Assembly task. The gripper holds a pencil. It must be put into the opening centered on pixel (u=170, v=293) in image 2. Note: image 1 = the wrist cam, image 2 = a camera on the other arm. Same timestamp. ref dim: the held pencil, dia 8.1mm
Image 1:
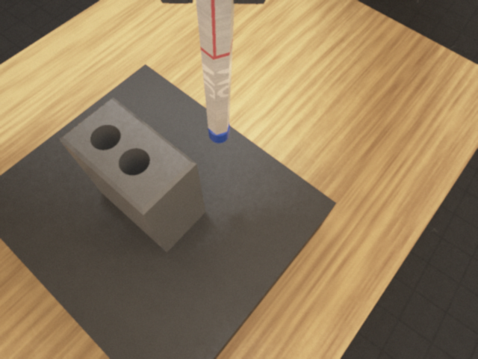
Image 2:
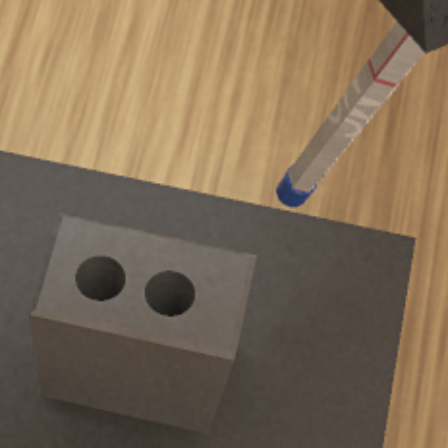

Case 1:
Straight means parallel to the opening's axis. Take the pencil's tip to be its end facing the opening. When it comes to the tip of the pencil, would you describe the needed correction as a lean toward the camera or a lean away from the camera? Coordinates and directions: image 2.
Toward
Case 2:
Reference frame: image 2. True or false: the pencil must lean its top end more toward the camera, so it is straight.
False
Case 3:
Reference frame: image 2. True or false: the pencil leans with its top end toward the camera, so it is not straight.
True
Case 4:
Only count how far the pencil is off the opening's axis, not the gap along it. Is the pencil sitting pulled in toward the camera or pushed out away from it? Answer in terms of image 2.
Pushed out away from the camera, 27.8 mm.
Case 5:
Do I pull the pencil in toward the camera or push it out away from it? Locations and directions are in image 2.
Pull it in toward the camera, 27.8 mm.
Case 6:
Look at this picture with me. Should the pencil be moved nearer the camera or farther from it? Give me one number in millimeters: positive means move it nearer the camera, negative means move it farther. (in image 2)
+27.8 mm
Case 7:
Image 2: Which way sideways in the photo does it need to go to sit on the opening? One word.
left
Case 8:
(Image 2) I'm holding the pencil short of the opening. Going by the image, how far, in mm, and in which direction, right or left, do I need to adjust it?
22.9 mm, left
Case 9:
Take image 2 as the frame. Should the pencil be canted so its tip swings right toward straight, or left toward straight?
Right
